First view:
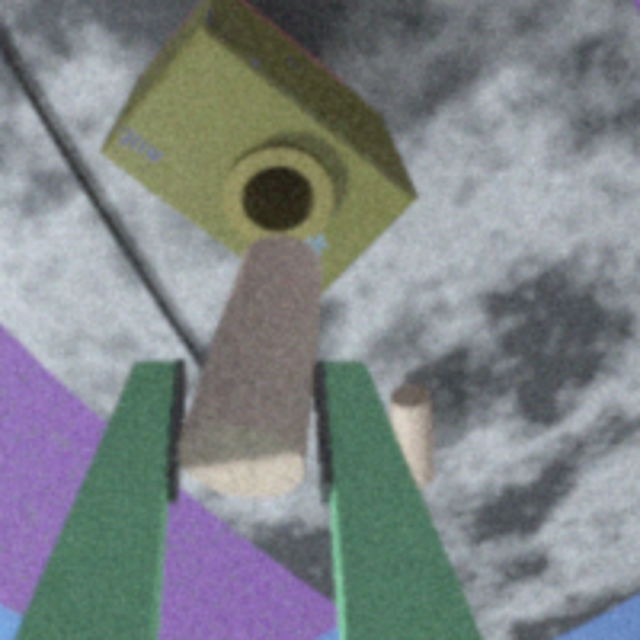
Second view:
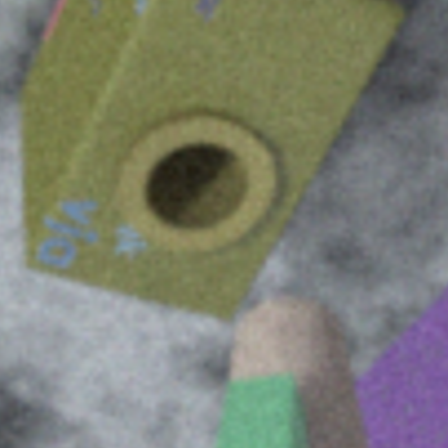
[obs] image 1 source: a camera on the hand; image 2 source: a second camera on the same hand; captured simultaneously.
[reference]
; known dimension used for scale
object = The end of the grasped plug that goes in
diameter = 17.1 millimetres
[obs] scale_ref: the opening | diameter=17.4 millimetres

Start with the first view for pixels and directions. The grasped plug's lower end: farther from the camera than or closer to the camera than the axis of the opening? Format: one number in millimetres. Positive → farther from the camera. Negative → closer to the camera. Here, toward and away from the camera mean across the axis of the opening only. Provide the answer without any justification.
-6
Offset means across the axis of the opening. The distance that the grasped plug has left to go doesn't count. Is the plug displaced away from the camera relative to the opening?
No
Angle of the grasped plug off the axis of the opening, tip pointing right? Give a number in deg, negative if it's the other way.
9
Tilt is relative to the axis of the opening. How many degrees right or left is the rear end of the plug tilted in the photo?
9° left.
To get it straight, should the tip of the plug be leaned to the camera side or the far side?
Lean it 9° to the far side.
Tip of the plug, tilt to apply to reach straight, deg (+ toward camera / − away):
-9°
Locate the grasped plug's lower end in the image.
[281, 265]
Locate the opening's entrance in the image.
[278, 199]
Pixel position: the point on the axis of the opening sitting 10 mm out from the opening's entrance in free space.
[279, 218]
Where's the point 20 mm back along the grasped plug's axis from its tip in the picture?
[265, 343]
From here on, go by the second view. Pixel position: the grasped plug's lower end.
[289, 341]
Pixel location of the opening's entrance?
[196, 187]
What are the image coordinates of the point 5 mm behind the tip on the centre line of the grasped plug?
[290, 364]
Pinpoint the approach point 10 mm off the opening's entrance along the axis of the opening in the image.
[207, 223]
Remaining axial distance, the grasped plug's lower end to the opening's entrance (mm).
41 mm
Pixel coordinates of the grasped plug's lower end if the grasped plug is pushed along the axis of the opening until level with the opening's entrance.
[232, 175]
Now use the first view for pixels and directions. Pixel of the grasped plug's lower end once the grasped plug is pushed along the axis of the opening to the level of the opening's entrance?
[277, 175]
